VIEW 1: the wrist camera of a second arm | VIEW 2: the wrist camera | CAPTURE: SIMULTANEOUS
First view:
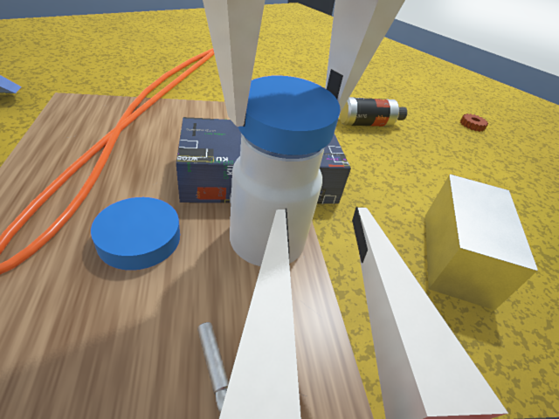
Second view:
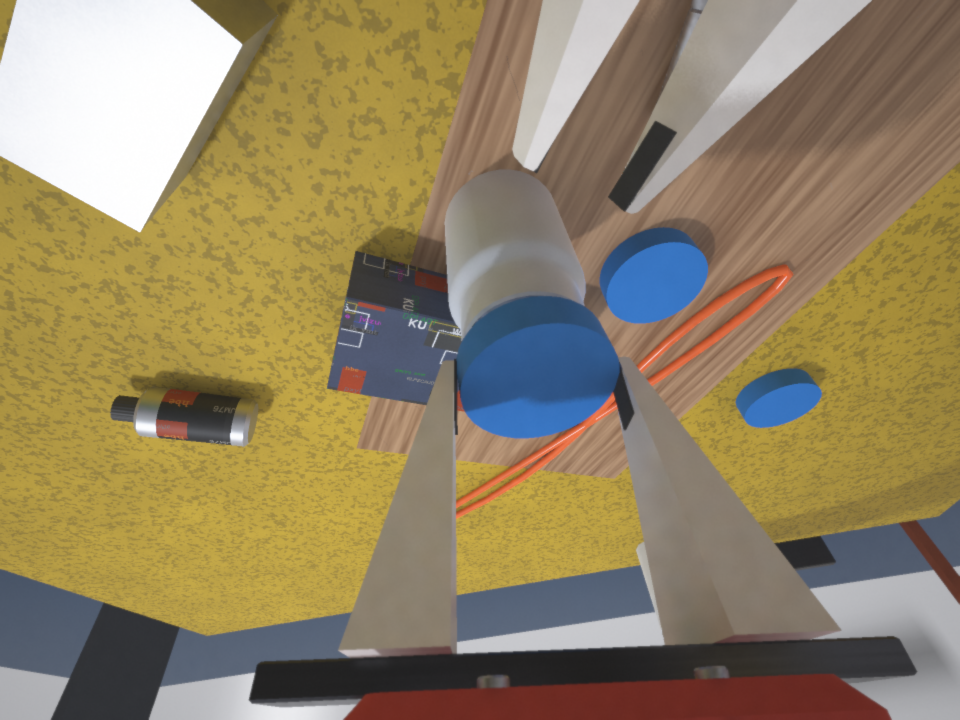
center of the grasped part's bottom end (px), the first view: (285, 124)
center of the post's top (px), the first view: (284, 135)
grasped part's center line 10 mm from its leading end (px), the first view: (288, 105)
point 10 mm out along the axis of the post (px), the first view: (287, 116)
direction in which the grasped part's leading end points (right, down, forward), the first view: [-0.12, 0.67, 0.74]
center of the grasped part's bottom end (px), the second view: (530, 358)
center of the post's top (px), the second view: (527, 345)
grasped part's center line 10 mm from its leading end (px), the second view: (538, 381)
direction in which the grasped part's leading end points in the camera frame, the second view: [-0.13, -0.67, 0.73]
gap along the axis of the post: 6.0 mm
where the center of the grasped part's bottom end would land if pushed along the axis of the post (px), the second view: (527, 344)
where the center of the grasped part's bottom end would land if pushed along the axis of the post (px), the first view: (284, 135)
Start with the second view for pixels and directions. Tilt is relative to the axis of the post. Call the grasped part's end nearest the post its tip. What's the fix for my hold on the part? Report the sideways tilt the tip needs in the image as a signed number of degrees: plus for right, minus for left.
4°
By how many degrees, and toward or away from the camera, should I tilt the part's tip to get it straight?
3 degrees, toward the camera.
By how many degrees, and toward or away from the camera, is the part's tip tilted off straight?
3 degrees, away from the camera.
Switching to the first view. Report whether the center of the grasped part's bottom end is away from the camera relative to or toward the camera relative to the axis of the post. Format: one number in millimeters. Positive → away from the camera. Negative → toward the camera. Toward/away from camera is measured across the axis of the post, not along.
-0.2
